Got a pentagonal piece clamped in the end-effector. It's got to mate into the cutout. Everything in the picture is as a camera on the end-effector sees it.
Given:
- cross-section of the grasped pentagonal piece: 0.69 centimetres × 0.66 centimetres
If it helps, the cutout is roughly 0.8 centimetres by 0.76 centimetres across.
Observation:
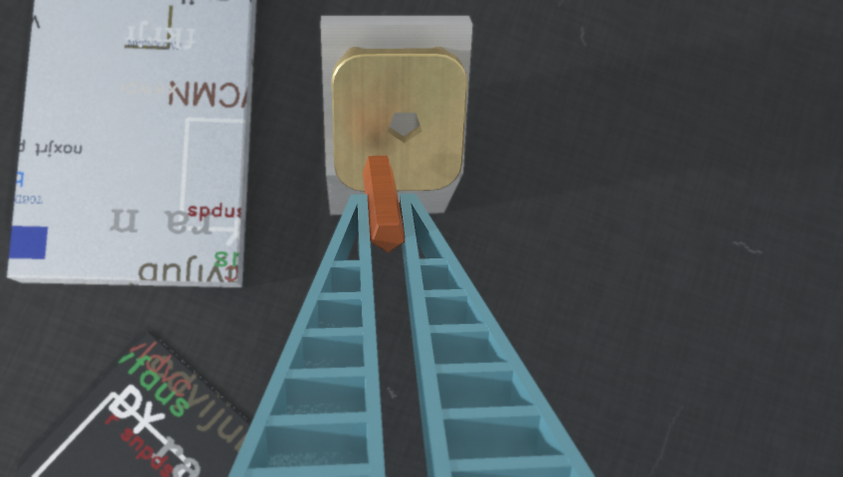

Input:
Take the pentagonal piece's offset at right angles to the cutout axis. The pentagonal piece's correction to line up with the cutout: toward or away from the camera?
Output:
Toward
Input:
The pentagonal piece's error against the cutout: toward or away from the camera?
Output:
Away
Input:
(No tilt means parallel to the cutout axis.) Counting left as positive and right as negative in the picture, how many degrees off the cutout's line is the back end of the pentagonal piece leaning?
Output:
-2°
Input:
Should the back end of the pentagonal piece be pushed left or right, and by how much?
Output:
Left, 2°
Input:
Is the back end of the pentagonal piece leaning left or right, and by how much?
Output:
Right, 2°
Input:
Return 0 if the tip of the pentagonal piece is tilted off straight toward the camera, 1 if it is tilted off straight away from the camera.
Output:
1
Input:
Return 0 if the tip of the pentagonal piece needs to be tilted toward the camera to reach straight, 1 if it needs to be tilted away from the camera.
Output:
0
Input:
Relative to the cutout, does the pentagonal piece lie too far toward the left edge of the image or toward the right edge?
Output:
It lies too far toward the left edge.
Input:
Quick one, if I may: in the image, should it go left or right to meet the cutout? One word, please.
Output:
right
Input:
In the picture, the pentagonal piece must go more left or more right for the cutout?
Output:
More right
